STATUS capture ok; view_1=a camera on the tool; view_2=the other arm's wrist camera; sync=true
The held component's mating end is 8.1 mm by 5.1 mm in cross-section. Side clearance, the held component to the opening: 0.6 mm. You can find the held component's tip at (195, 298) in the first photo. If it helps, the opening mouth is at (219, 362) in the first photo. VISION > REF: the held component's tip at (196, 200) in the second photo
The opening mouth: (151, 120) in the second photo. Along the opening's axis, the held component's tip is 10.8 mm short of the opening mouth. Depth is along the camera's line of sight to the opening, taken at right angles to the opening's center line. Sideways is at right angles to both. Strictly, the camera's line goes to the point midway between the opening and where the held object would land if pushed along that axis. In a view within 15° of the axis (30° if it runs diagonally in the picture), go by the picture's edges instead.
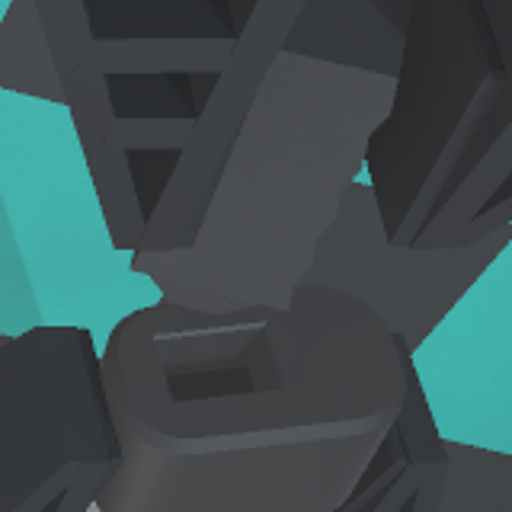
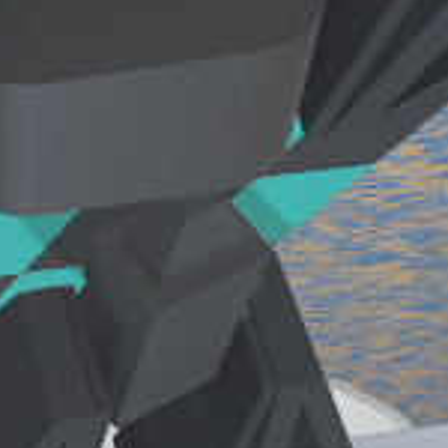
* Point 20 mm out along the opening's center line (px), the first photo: (278, 213)
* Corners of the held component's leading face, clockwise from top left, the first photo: (176, 282), (220, 293), (215, 314), (171, 303)
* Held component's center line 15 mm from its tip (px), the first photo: (252, 167)
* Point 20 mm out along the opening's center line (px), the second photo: (131, 265)
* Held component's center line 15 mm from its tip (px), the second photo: (164, 295)
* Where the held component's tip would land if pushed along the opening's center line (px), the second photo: (212, 116)
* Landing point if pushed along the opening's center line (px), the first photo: (169, 373)
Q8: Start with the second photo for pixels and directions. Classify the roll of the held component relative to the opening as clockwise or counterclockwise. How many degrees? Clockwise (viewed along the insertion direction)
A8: 24.7° clockwise
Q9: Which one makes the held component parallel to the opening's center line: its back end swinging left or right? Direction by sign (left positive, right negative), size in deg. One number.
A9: -4.6
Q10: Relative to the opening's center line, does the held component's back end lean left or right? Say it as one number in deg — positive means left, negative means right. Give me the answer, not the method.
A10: +4.6
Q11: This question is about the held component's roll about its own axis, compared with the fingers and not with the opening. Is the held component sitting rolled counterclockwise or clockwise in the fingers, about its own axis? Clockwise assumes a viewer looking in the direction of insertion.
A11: Clockwise
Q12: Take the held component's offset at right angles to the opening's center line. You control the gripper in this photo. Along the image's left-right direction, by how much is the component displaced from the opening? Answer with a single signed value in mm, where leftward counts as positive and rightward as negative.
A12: -4.2 mm
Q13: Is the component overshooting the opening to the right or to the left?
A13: right
